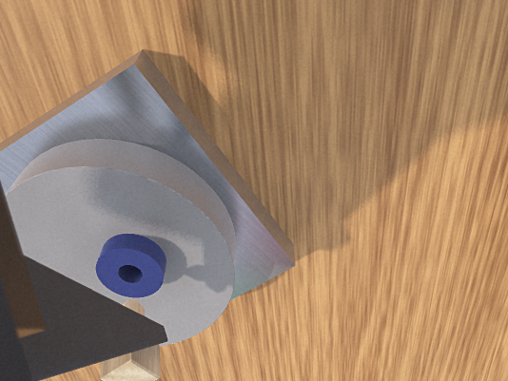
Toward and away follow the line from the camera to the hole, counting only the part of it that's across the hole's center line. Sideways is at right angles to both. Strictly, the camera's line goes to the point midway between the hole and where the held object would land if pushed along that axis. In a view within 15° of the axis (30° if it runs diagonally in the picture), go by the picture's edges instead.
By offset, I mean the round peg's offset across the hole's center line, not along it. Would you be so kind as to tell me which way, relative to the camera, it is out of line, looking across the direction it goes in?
Away from the camera
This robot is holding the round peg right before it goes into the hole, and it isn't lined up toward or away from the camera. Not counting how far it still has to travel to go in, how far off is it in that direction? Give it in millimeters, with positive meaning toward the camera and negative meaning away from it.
-2.5 mm
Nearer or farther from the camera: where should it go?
nearer
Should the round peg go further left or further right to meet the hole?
left
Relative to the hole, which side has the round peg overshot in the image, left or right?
Right
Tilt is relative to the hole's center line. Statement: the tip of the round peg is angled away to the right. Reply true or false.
false
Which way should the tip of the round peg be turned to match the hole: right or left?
Right
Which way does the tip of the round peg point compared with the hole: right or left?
Left
